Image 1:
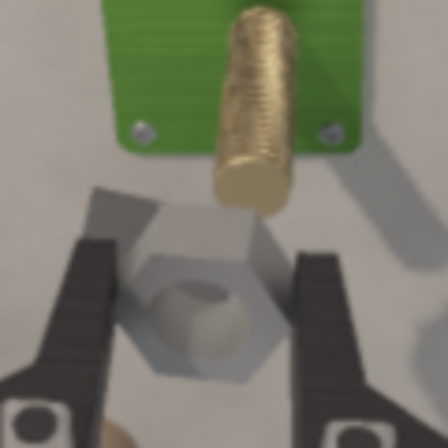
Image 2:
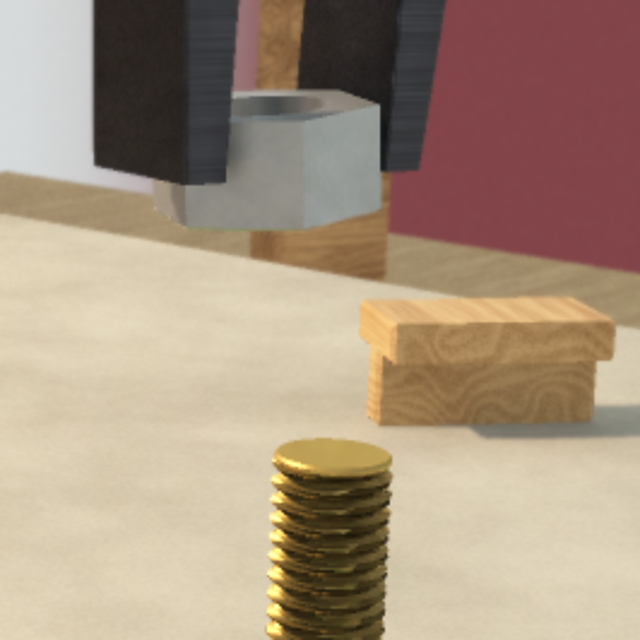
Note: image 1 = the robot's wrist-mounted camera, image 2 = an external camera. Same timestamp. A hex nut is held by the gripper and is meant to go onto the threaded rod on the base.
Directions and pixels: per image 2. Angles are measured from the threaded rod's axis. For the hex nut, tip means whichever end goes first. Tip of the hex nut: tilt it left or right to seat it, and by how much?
Left by 4°
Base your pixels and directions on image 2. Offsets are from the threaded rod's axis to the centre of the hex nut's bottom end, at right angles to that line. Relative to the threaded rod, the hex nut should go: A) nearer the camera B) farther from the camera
A
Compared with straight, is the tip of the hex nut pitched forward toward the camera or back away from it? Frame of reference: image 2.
The tip is pitched back away from the camera.
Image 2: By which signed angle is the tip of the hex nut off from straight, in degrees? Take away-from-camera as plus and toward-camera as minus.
+2°
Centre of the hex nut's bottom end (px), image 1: (211, 265)
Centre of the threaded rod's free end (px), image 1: (252, 190)
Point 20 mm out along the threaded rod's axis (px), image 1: (244, 285)
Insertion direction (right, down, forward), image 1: [0.10, -0.52, 0.85]
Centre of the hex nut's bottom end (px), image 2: (265, 210)
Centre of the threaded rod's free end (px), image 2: (333, 453)
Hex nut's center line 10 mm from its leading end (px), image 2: (262, 107)
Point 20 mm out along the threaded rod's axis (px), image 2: (342, 251)
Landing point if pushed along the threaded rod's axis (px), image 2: (256, 446)
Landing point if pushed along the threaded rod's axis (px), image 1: (224, 153)
